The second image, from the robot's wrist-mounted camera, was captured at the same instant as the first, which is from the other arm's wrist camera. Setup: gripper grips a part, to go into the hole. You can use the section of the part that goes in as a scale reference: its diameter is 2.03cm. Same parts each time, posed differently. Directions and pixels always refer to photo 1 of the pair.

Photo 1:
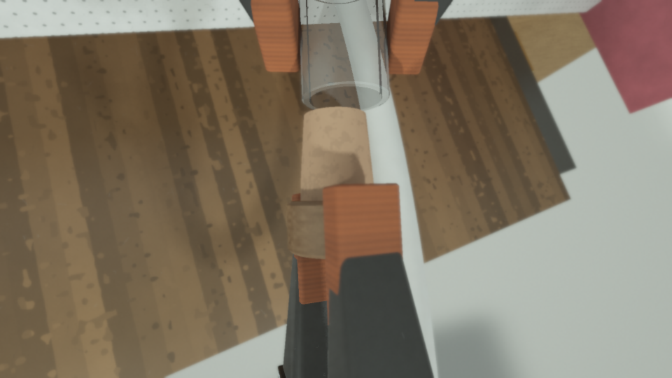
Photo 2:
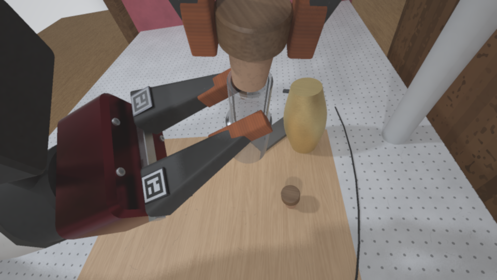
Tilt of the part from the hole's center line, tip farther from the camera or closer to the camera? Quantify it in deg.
Closer, 1°

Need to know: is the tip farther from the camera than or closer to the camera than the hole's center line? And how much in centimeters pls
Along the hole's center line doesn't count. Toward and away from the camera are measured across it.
Closer, 0.14 cm

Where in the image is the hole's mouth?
(345, 100)

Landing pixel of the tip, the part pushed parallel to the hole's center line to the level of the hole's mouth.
(334, 99)

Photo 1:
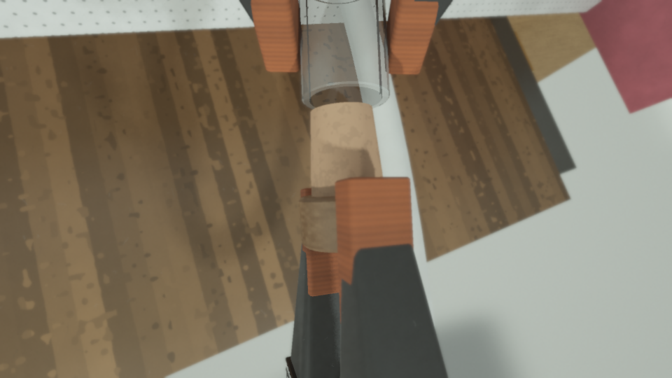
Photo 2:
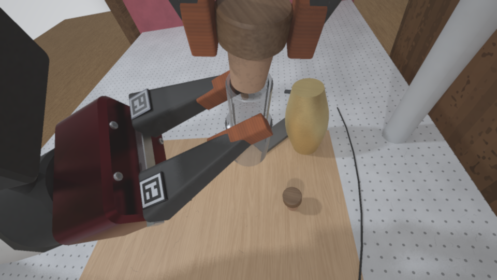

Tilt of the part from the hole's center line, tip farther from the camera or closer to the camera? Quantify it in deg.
Closer, 4°

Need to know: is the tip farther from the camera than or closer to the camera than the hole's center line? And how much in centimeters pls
Closer, 0.11 cm

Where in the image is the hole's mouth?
(345, 100)

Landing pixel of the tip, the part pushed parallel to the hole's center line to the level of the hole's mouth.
(340, 99)

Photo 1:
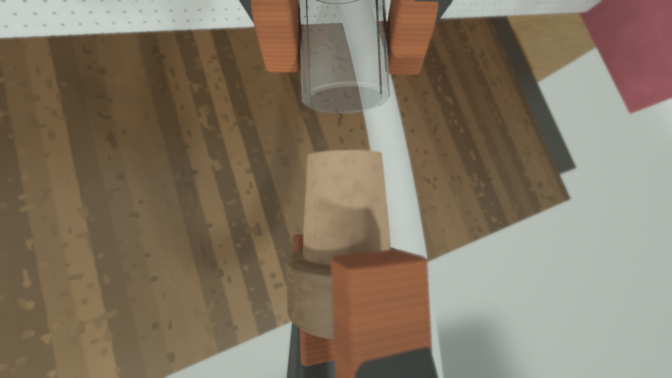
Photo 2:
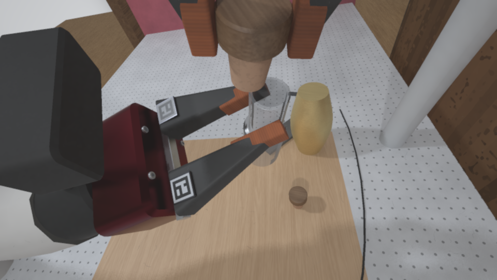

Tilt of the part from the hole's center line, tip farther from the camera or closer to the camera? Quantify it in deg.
Closer, 3°

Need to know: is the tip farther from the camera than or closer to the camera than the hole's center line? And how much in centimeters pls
Closer, 1.40 cm

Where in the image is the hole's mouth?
(345, 100)

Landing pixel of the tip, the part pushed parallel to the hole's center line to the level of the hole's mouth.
(341, 80)

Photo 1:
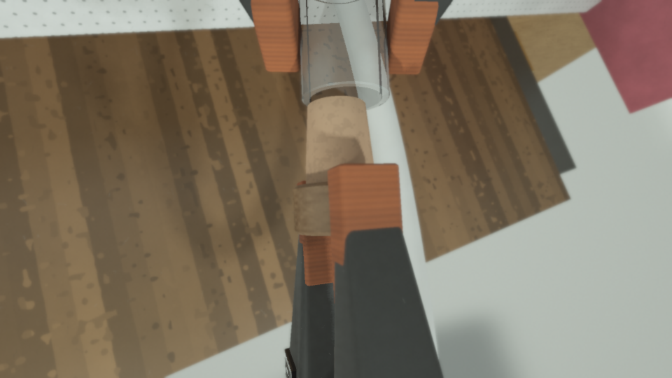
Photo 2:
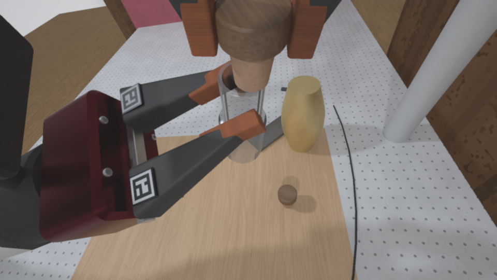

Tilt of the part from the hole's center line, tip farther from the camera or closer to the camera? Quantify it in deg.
Farther, 1°

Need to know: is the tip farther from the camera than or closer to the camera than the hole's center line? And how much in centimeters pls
Farther, 0.41 cm

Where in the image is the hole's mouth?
(345, 100)

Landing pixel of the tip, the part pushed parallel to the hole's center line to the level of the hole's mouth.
(336, 105)

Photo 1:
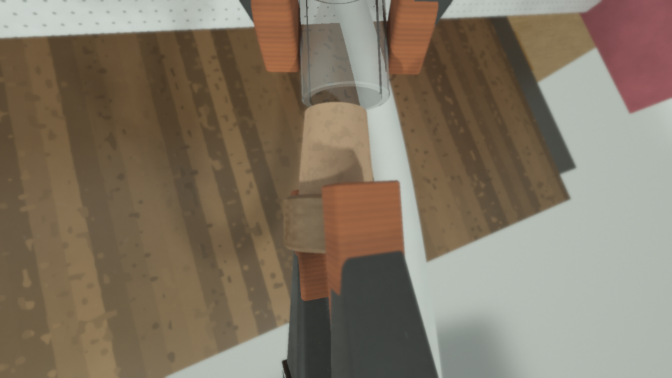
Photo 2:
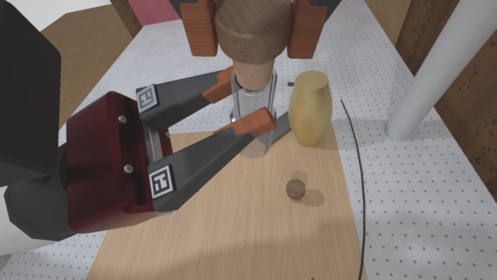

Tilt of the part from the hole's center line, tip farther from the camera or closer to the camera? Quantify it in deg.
Farther, 2°

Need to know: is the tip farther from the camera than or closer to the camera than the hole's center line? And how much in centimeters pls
Closer, 0.11 cm

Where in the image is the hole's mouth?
(345, 100)

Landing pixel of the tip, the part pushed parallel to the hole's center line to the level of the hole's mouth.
(335, 99)

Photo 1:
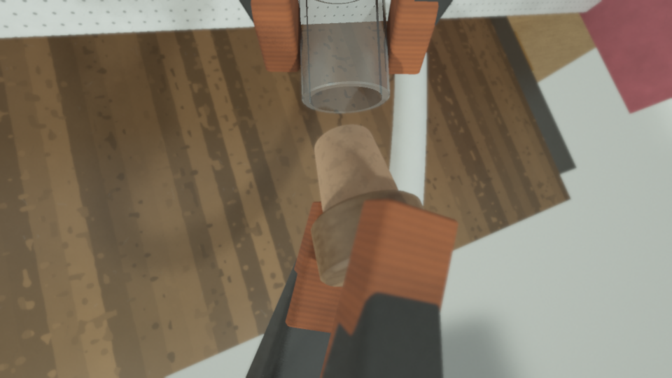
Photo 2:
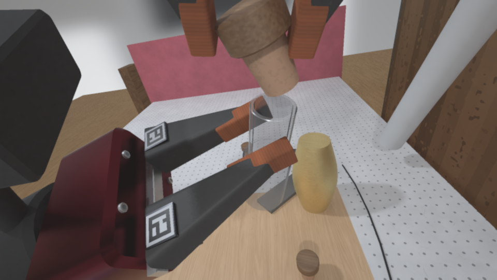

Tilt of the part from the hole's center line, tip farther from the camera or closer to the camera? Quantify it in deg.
Farther, 26°

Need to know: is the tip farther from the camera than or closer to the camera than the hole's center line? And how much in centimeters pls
Farther, 0.23 cm

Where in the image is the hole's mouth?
(345, 100)

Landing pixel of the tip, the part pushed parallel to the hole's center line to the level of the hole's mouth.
(341, 103)
